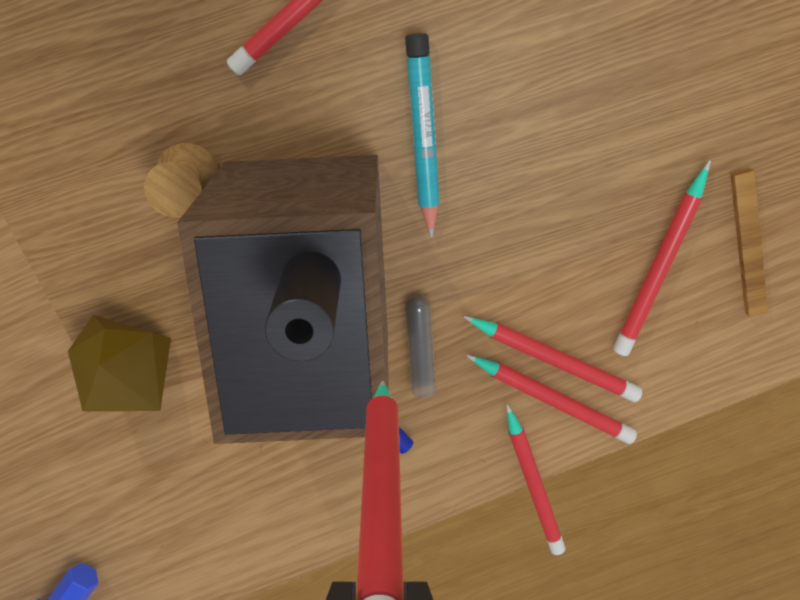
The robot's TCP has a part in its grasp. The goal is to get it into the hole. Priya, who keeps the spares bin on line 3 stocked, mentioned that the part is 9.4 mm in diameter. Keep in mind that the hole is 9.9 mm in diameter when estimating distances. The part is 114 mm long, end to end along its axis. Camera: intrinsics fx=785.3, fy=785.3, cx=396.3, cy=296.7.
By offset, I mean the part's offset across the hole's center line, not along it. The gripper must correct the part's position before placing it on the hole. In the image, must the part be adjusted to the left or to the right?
To the left
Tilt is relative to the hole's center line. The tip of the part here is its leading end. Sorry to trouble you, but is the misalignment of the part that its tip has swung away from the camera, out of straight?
Yes
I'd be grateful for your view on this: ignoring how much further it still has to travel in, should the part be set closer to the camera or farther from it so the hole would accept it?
closer
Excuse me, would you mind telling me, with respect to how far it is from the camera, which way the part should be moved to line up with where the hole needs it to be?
Nearer the camera
